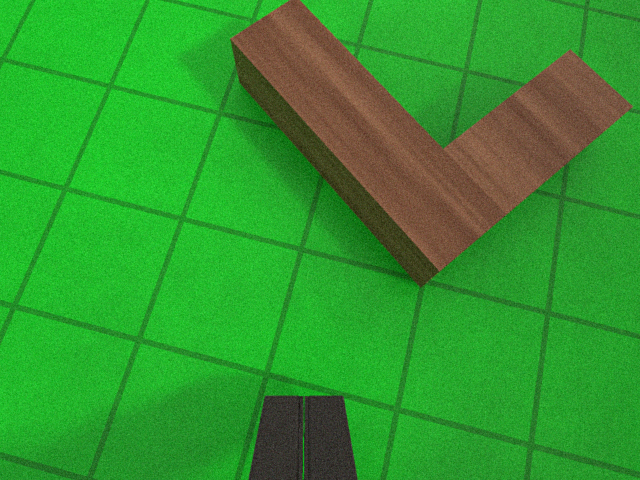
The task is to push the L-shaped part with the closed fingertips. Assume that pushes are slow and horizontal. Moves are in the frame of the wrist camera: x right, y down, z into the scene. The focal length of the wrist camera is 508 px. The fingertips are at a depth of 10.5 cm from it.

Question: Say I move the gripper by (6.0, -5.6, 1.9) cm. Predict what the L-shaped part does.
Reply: It slides, and turns counterclockwise by about 45° (seen from above).
